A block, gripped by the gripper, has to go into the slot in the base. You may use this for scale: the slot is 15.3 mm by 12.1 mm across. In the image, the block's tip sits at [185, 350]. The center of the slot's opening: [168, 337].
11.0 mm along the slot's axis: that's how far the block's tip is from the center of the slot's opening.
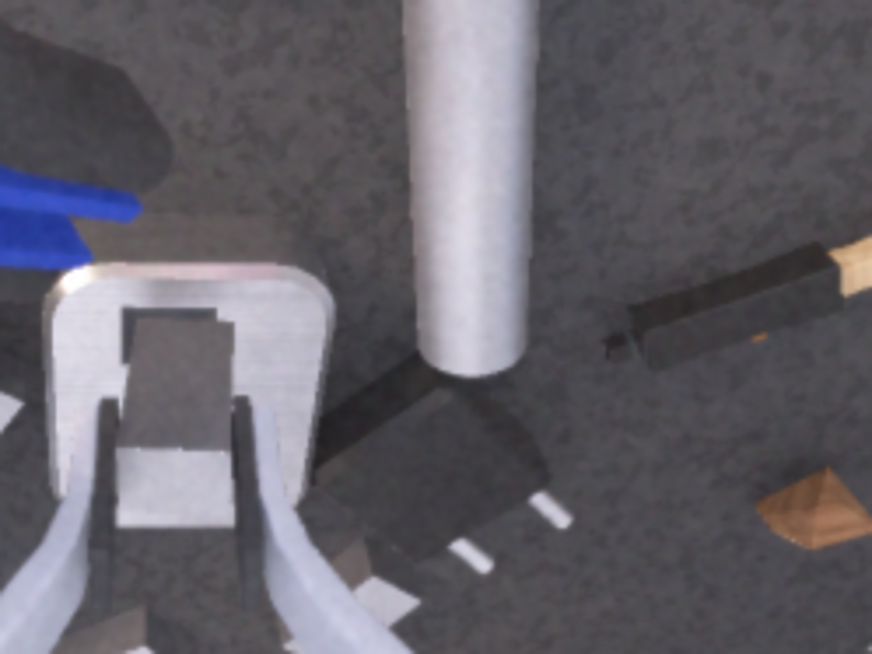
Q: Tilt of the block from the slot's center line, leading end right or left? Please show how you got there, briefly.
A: Leading end at [185, 350]
20 mm back along its center line: [177, 436]
If it were straight, that would be at [192, 440]
The difference has a component of 14.8 px left
At about 7.36 px/mm, that's 14.8 / 7.36 = 2.0 mm
Its tail end leans asin(2.0 / 20) = 6° that way, so its leading end points right
So: Right
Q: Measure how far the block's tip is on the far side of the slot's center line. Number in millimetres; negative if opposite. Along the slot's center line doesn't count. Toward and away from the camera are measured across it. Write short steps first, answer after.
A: Leading end at [185, 350], slot at [168, 337]
Gap along the axis ≈ 11.0 mm
Pushed straight in, it lands at [182, 308]
Its miss has a component of 28.3 px toward the camera
Scale that way ≈ 5.0 px/mm
Offset = 28.3 / 5.0 = 5.7 mm
So: -5.7
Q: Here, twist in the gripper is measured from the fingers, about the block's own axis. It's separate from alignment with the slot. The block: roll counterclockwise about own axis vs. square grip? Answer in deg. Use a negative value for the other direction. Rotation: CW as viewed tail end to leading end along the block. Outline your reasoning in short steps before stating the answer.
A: Across its leading end, its midline runs from [137, 348] to [233, 352]
Square in the fingers, that would run from [137, 348] to [233, 352]
So it's rolled about 0°
So: 0
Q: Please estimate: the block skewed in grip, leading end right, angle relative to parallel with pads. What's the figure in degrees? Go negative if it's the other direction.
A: 4
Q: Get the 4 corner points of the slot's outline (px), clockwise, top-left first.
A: [121, 306], [217, 307], [212, 366], [120, 366]
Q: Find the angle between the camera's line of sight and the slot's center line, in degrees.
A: 37 deg
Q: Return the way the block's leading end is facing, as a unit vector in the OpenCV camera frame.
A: [0.07, -0.60, 0.80]
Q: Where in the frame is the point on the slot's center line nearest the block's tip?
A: [170, 380]
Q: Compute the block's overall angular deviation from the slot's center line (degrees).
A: 6 deg
